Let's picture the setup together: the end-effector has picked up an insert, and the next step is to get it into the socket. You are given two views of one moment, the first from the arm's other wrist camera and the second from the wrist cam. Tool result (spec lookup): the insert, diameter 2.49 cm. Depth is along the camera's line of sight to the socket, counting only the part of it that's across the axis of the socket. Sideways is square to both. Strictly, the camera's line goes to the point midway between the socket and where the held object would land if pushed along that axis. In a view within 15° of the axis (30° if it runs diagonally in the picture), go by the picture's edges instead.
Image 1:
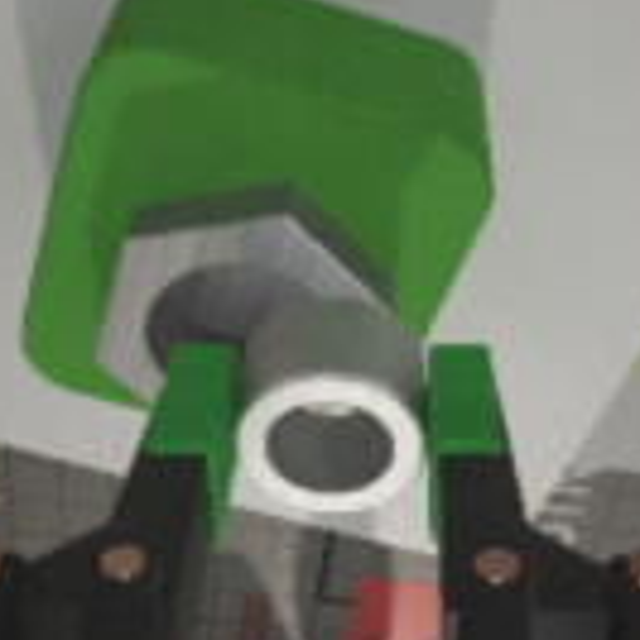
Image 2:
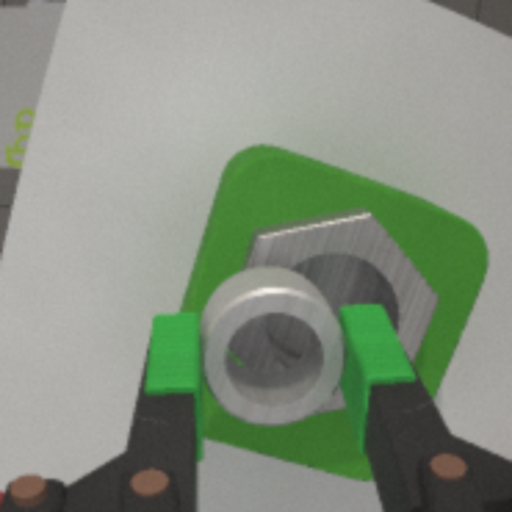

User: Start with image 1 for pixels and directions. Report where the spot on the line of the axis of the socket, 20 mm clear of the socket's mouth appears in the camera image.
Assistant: (224, 439)
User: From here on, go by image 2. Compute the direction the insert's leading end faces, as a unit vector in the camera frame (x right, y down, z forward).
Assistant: [0.04, -0.41, 0.91]
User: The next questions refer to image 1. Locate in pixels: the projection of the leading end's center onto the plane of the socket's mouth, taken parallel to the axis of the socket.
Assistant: (336, 342)
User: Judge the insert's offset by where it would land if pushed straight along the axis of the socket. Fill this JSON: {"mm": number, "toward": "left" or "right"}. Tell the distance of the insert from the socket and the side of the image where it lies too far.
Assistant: {"mm": 13.4, "toward": "right"}
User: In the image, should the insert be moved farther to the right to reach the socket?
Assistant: No
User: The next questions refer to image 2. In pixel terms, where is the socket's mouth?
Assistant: (333, 320)
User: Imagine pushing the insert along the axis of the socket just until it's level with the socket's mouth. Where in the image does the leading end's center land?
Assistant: (264, 322)
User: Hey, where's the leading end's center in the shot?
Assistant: (266, 331)
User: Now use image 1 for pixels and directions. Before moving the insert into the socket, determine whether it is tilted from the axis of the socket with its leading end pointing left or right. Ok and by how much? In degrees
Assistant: 0°
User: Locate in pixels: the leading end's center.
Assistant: (334, 369)
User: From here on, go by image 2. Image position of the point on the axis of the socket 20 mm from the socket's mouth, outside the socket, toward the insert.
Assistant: (352, 355)
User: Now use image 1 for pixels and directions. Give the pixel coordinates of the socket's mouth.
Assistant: (239, 340)
